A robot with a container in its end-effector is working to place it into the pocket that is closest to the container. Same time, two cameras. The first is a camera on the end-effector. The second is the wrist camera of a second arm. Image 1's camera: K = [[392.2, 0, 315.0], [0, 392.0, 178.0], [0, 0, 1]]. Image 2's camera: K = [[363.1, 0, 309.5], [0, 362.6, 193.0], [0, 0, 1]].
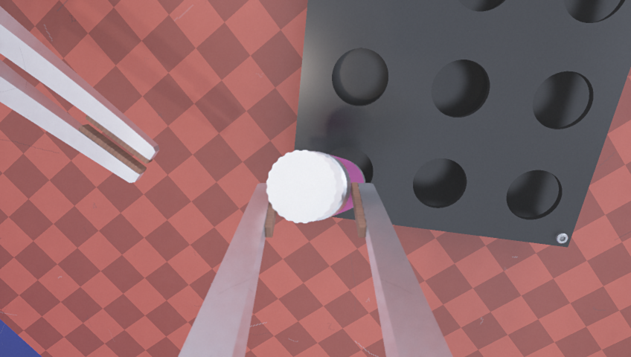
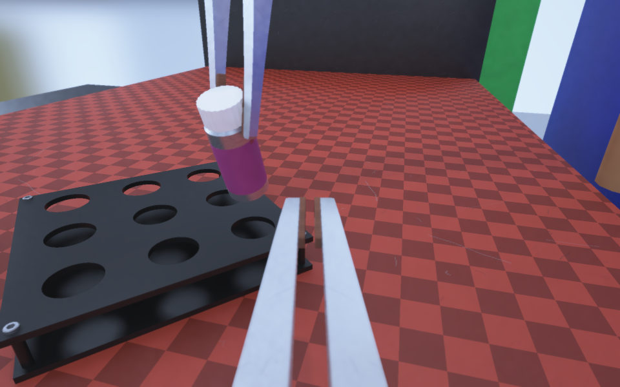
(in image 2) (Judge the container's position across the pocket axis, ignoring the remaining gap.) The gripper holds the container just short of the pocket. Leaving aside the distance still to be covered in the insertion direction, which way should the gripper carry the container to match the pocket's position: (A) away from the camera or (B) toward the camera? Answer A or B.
A
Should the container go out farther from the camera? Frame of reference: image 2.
Yes
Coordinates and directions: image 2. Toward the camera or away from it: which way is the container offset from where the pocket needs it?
Toward
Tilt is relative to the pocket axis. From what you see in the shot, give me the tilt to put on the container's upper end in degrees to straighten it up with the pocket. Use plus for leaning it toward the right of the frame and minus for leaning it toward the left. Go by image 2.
10°
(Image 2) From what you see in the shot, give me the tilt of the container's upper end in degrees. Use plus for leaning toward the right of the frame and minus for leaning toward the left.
-10°
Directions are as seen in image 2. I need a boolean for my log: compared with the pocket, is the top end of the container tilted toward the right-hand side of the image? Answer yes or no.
no
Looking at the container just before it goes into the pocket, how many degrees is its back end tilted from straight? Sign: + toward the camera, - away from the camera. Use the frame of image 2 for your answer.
+19°
